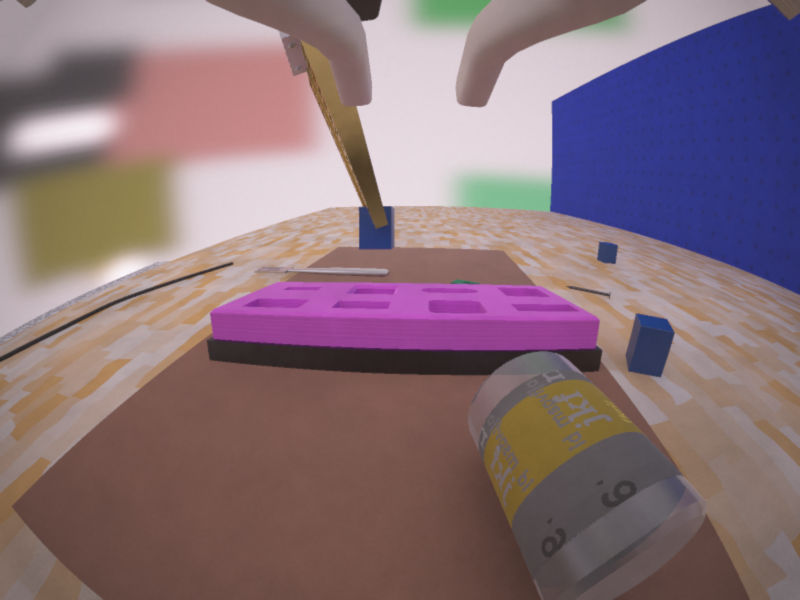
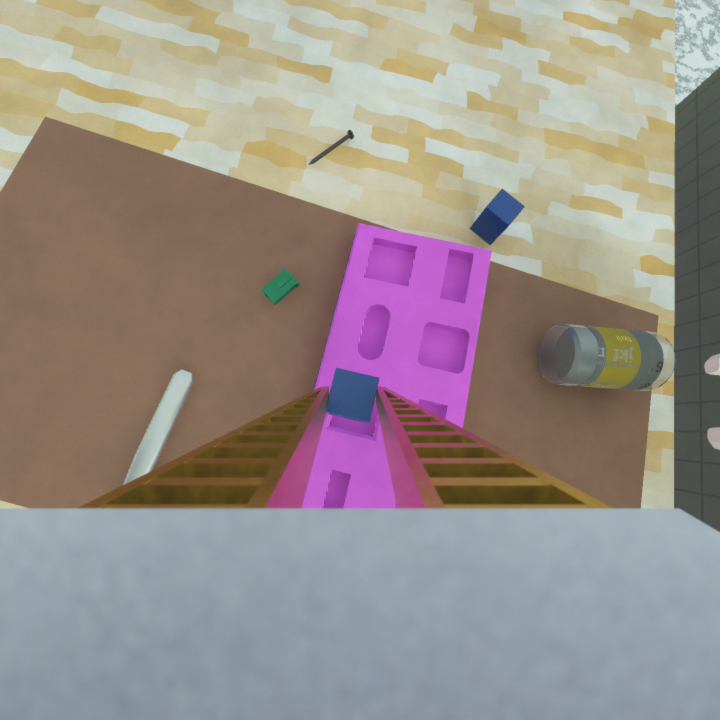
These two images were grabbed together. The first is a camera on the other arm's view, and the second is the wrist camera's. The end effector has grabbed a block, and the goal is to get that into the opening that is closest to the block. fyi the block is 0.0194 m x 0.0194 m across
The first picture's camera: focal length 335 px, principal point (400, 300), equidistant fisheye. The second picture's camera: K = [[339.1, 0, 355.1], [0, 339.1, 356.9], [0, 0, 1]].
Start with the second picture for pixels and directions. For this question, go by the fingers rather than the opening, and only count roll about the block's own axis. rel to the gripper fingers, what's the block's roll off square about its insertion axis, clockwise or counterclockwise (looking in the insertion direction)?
clockwise

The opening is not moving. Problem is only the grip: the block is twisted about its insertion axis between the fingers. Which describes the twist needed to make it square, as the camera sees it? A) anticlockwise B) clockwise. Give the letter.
A

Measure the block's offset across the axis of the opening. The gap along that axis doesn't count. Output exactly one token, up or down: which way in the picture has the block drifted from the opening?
up

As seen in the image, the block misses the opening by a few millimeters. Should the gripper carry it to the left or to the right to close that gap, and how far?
To the right, 1 mm

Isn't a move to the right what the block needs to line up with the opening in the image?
Yes

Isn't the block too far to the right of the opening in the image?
No
